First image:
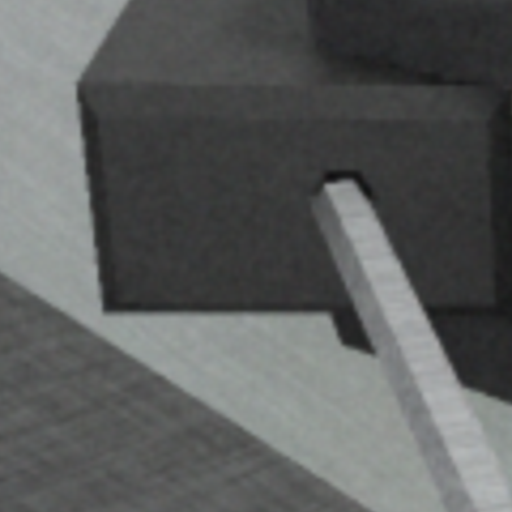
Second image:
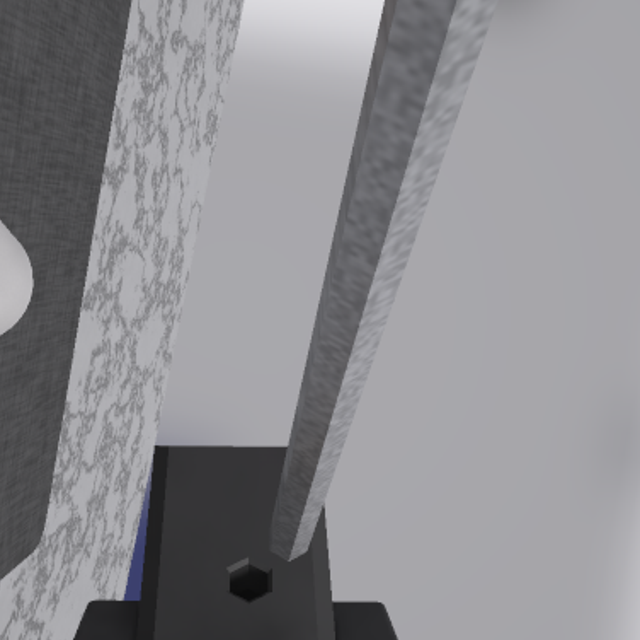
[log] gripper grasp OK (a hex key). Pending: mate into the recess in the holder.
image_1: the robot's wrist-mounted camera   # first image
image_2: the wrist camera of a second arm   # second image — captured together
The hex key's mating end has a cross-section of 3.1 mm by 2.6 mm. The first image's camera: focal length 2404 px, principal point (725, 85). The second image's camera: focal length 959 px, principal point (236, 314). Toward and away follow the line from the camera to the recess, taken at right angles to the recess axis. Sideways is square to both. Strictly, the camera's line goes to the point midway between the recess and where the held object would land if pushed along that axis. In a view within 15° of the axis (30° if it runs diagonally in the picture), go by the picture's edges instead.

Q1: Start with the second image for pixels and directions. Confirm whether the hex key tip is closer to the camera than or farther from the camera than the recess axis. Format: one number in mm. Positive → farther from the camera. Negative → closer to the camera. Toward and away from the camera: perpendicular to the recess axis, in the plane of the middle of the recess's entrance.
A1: -0.8
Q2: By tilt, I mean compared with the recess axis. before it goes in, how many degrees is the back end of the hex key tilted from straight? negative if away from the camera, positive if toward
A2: +20°
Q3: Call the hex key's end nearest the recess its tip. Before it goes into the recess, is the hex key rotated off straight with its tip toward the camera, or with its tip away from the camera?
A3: It's rotated with its tip away from the camera.
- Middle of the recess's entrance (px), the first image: (343, 198)
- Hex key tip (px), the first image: (339, 203)
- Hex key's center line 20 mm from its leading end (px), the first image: (419, 372)
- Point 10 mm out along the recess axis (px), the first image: (313, 283)
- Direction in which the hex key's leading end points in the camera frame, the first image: [-0.33, -0.35, 0.88]
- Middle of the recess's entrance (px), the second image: (248, 579)
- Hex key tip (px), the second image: (288, 541)
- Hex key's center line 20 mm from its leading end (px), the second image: (319, 429)
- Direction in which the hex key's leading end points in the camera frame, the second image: [-0.04, 0.50, 0.86]
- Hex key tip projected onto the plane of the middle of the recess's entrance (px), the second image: (285, 590)
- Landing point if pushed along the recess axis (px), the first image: (356, 155)
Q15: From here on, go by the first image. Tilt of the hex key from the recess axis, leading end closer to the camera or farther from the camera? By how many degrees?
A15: 9 degrees farther
